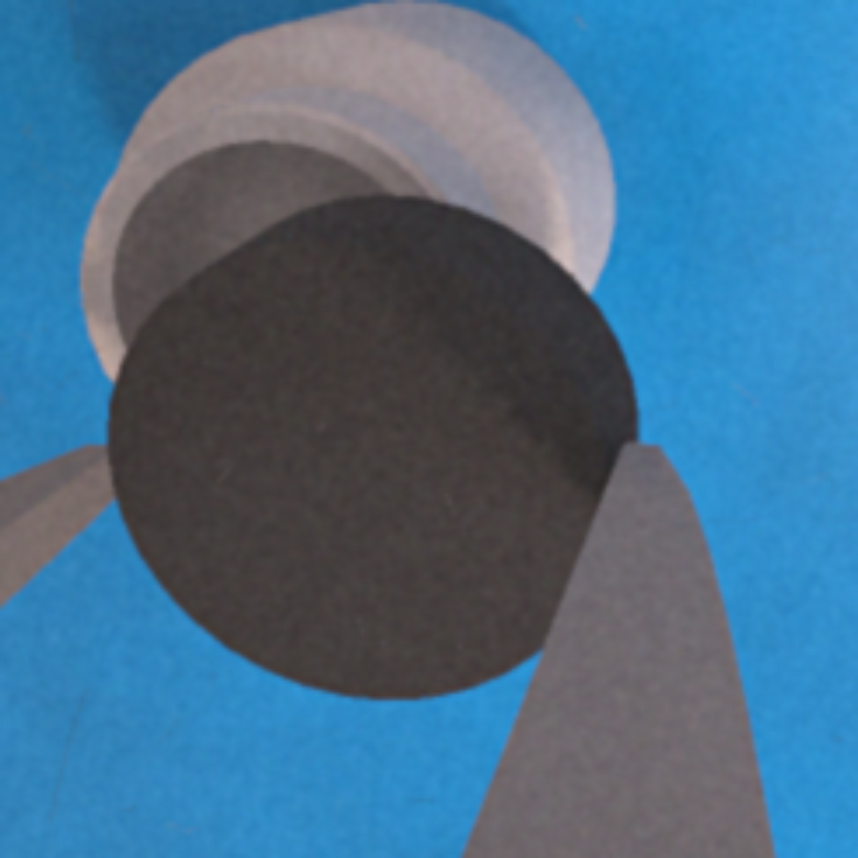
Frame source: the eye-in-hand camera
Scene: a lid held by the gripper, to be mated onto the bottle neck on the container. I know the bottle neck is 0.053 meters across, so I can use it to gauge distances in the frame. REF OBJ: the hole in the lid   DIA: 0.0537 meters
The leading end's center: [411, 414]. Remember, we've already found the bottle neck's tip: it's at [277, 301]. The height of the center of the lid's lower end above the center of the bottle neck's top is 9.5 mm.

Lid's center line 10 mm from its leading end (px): [376, 456]
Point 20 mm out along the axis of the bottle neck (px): [198, 361]
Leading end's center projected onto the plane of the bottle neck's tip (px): [436, 383]
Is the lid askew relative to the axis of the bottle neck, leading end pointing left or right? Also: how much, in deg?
4° right
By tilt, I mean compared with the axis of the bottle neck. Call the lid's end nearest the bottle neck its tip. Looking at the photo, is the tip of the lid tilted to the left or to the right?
To the right.
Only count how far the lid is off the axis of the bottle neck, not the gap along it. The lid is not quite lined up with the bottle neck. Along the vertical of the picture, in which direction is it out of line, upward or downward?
Downward
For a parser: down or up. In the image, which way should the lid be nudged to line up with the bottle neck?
up
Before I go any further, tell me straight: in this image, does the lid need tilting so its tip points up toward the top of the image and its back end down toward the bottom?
No
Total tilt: 6°
